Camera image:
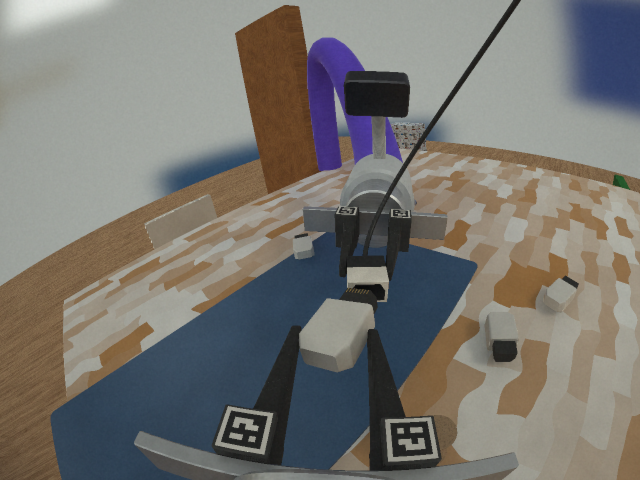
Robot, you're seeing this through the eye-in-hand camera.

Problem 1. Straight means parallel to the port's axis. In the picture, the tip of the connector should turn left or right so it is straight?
left
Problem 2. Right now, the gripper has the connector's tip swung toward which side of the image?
Right
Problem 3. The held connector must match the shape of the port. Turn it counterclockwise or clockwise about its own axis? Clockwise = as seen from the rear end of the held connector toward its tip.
clockwise
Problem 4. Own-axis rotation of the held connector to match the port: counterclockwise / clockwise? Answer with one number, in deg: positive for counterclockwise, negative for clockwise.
-10
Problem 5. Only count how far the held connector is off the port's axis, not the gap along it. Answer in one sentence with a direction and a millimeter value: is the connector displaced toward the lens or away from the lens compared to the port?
It is displaced 2.1 mm toward the lens.
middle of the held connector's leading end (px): (360, 297)
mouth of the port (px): (367, 292)
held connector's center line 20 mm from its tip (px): (345, 320)
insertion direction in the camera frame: [0.07, -0.49, 0.87]
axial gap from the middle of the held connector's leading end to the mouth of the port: 5.8 mm
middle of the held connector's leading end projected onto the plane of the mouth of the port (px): (360, 290)
